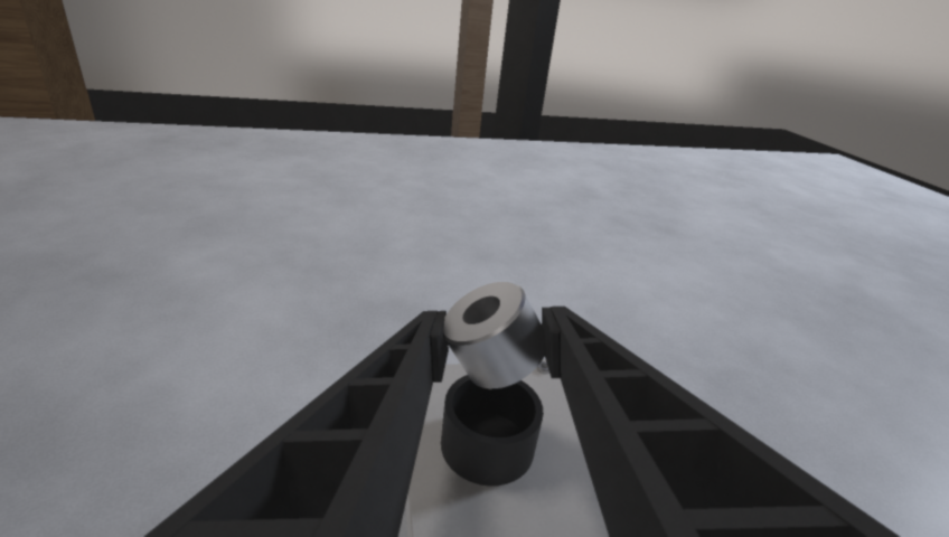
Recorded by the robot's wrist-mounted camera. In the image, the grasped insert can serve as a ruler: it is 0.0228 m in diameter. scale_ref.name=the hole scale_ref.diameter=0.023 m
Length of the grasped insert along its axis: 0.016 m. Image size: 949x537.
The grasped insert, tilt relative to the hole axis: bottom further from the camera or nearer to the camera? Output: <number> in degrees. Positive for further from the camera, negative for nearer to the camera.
6

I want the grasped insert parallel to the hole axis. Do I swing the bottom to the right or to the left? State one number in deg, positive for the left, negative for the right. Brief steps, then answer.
Bottom at x=507, y=354
10 mm back along its center line: x=490, y=326
If it were straight, that would be at x=512, y=322
The difference has a component of 20.8 px to the left
At about 4.02 px/mm, that's 20.8 / 4.02 = 5.2 mm
Its top leans asin(5.2 / 10) = 31° that way, so its bottom points to the right
Answer: 31

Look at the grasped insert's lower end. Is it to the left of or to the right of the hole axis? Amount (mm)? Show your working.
Bottom at x=507, y=354, hole at x=494, y=404
Gap along the axis ≈ 17.3 mm
Pushed straight in, it lands at x=498, y=402
Its miss has a component of 4.4 px to the right
Scale that way ≈ 3.64 px/mm
Offset = 4.4 / 3.64 = 1.2 mm
Answer: 1.2 mm right

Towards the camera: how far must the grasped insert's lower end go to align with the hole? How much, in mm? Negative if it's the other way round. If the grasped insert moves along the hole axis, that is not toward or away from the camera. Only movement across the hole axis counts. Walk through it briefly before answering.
Bottom at x=507, y=354, hole at x=494, y=404
Gap along the axis ≈ 17.3 mm
Pushed straight in, it lands at x=498, y=402
Its miss has a component of 2.5 px further from the camera
Scale that way ≈ 2.61 px/mm
Offset = 2.5 / 2.61 = 1.0 mm
Answer: 1.0

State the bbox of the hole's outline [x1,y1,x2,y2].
[452, 375, 535, 437]

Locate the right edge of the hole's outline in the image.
x=535, y=412

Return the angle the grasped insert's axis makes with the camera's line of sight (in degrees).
53

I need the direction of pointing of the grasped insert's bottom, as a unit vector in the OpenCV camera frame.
[0.43, 0.77, 0.46]

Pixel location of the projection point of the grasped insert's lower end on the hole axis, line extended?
x=502, y=355

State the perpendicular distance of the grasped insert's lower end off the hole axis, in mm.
1.5
